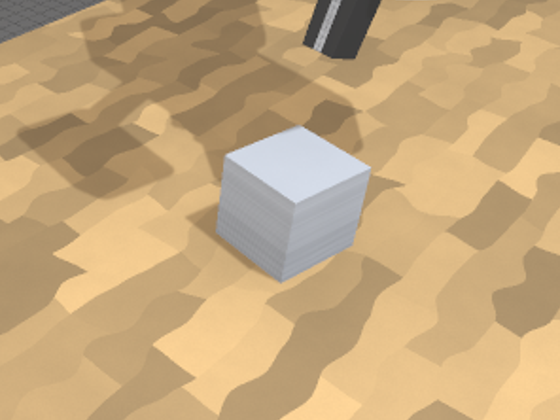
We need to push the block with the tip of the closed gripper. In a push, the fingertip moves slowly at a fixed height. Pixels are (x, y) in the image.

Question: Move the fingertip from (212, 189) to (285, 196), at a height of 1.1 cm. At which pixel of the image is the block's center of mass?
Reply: (290, 201)

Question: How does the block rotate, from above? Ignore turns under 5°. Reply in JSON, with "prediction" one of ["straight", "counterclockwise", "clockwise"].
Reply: {"prediction": "clockwise"}
